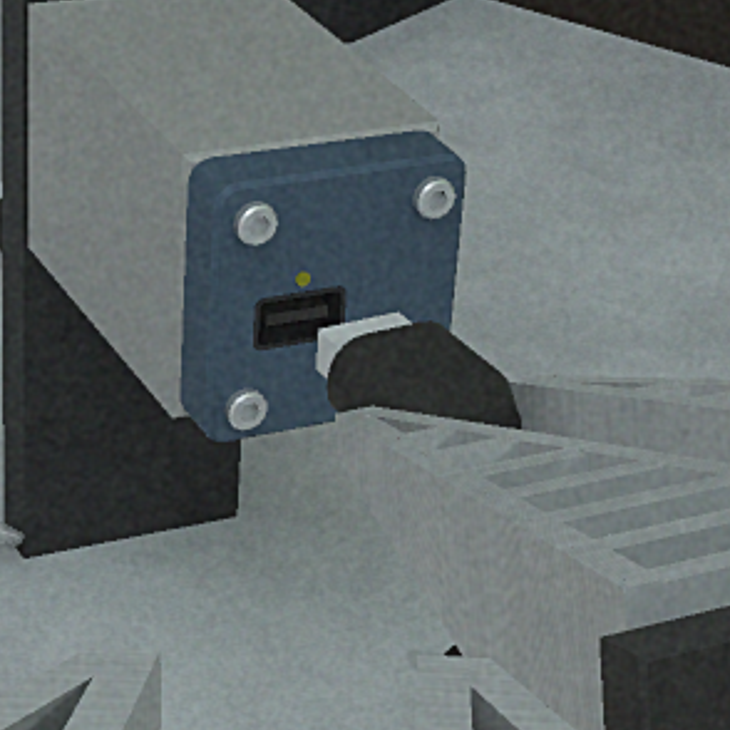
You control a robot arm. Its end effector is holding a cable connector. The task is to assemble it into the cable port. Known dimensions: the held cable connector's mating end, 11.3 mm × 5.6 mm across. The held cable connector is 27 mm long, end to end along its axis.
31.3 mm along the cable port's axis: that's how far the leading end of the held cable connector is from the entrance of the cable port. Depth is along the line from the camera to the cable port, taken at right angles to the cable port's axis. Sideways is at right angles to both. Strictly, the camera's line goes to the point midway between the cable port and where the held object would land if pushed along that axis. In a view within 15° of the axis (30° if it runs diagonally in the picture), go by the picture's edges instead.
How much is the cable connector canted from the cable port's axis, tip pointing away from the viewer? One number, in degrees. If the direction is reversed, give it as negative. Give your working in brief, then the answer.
Tip at (356, 339)
20 mm back along its center line: (445, 415)
If it were straight, that would be at (434, 416)
The difference has a component of 6.8 px away from the viewer
At about 6.51 px/mm, that's 6.8 / 6.51 = 1.0 mm
Its rear end leans asin(1.0 / 20) = 3° that way, so its tip points toward the viewer
=> -3
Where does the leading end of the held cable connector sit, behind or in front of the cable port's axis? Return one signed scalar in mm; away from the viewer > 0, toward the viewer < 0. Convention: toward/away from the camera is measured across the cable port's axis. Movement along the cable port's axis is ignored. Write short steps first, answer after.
Tip at (356, 339), cable port at (299, 318)
Gap along the axis ≈ 31.3 mm
Pushed straight in, it lands at (249, 233)
Its miss has a component of 95.6 px toward the viewer
Scale that way ≈ 6.11 px/mm
Offset = 95.6 / 6.11 = 15.6 mm
=> -15.6
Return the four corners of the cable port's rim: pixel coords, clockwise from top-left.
(260, 303), (341, 290), (338, 332), (257, 345)
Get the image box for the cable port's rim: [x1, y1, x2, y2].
[257, 290, 341, 345]
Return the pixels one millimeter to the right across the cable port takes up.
7.4
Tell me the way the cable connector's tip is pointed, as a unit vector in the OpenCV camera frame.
[-0.52, -0.48, 0.70]
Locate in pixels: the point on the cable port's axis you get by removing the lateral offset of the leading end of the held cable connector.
(407, 427)
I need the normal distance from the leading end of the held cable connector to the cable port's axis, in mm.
16.0
